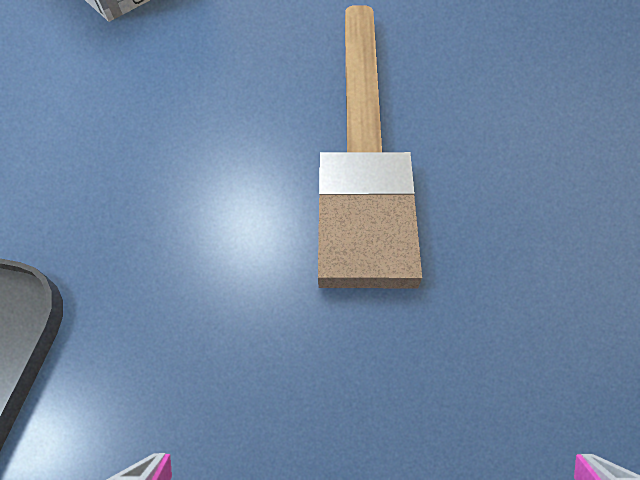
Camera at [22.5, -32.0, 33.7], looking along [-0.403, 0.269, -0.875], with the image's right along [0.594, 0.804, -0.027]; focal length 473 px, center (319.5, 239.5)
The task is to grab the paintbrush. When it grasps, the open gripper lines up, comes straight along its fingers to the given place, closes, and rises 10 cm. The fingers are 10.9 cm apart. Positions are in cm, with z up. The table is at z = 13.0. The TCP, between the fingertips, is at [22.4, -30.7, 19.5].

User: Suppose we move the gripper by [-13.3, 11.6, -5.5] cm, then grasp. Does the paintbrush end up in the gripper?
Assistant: Yes.

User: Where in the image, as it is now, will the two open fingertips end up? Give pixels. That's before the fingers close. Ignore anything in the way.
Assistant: [274, 121] and [472, 118]

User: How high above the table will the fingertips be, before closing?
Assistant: 1.0 cm

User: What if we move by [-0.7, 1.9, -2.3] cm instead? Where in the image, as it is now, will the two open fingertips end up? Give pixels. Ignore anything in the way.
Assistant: [233, 412] and [563, 412]

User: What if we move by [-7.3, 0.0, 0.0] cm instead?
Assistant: [68, 272] and [394, 270]
